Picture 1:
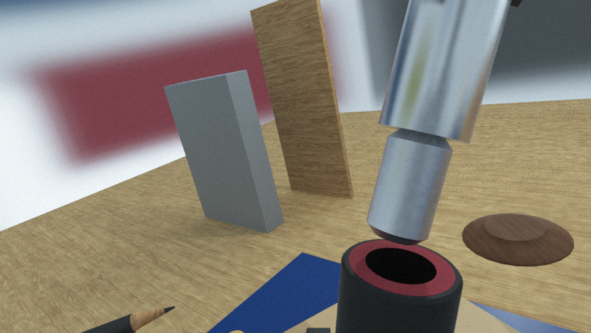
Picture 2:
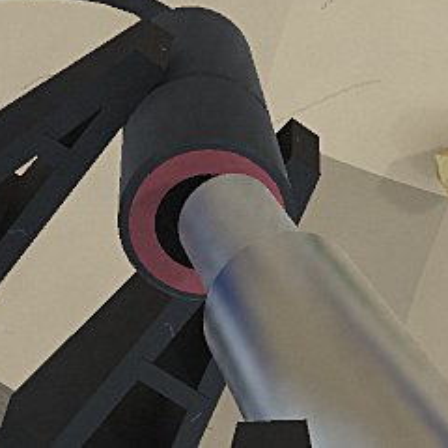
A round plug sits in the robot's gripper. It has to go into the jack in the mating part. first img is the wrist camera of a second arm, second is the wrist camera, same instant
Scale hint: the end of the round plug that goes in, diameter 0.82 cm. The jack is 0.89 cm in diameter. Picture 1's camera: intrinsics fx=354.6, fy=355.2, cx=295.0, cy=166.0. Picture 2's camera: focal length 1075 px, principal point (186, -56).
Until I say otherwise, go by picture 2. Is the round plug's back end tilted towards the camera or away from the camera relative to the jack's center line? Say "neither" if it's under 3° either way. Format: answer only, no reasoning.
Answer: neither
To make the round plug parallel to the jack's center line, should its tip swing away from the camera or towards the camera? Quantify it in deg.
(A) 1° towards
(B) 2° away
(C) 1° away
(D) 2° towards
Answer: B
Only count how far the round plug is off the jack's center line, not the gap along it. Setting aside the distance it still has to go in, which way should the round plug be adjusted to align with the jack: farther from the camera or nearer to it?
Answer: Farther
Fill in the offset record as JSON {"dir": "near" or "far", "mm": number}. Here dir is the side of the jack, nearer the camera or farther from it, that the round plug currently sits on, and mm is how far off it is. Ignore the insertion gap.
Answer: {"dir": "near", "mm": 2.0}
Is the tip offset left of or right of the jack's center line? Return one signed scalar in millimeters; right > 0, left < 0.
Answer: 1.4
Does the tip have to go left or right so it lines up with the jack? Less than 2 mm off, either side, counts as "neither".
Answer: neither
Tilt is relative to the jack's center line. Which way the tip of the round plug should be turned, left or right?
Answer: It should be turned to the right.
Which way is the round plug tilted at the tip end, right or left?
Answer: Left
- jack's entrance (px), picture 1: (400, 264)
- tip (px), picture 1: (394, 236)
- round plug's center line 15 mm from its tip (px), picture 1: (424, 126)
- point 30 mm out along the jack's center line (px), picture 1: (433, 13)
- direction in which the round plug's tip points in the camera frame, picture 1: [-0.22, 0.97, 0.13]
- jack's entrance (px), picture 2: (207, 222)
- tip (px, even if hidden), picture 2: (223, 214)
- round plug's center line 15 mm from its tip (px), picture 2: (288, 315)
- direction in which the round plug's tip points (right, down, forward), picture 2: [-0.26, -0.22, 0.94]
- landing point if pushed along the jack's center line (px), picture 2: (221, 198)
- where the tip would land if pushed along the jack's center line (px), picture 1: (391, 255)
